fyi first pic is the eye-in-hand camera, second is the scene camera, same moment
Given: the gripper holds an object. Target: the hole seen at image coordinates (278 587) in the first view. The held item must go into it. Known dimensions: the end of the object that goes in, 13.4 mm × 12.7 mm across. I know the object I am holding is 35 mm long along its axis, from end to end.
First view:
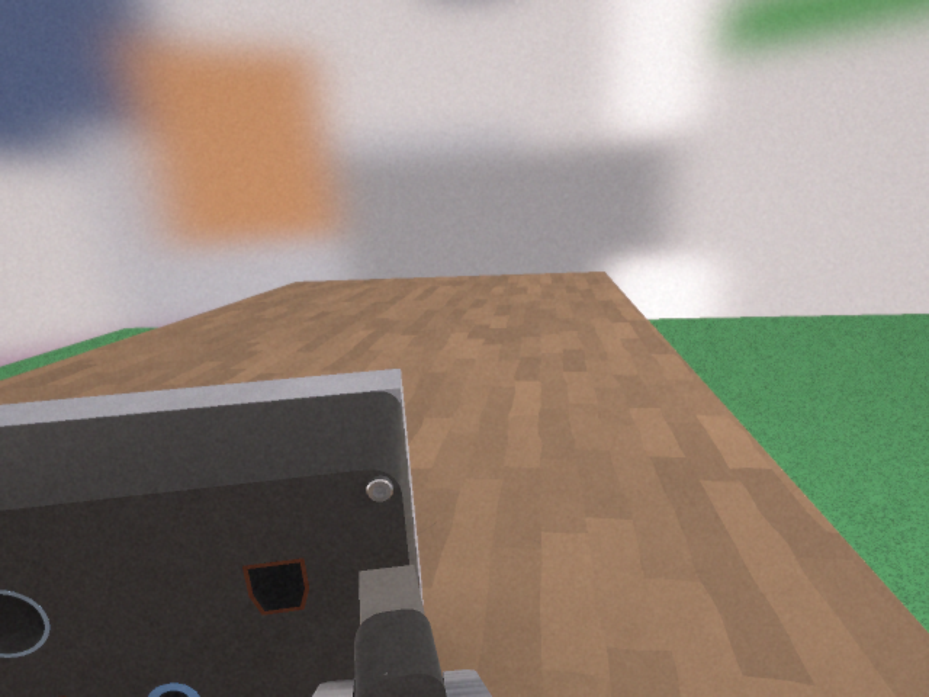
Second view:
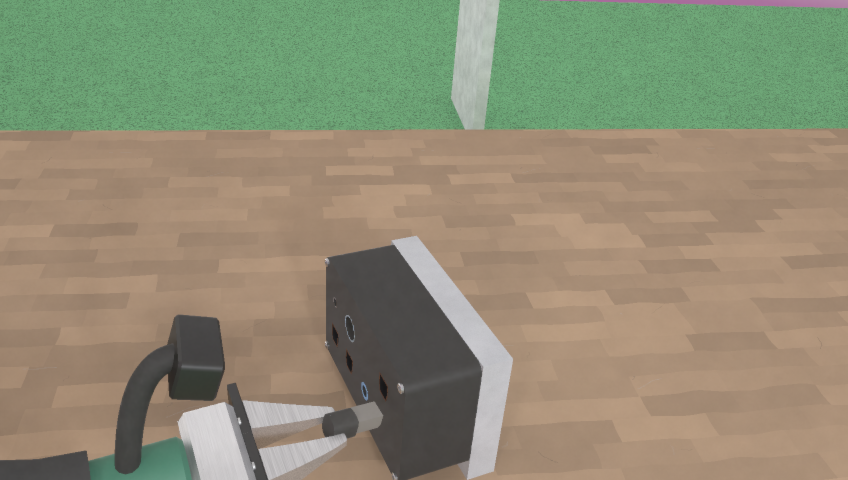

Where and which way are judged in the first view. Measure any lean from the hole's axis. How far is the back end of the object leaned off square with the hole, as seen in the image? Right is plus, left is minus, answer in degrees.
4°

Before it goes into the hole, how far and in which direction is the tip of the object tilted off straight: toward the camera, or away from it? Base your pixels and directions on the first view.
10° away from the camera

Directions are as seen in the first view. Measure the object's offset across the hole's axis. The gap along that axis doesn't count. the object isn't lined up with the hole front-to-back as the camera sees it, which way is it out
forward, toward the camera

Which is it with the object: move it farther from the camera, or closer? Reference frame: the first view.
Move it farther from the camera, 16.6 mm.

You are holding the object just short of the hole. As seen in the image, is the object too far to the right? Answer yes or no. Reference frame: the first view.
Yes

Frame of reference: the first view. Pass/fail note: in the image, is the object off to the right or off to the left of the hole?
Off to the right

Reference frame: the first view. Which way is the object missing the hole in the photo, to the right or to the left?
It's missing it to the right.

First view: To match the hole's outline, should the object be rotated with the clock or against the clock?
against

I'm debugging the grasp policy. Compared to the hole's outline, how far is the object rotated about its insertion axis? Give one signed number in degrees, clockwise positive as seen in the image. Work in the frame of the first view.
5°
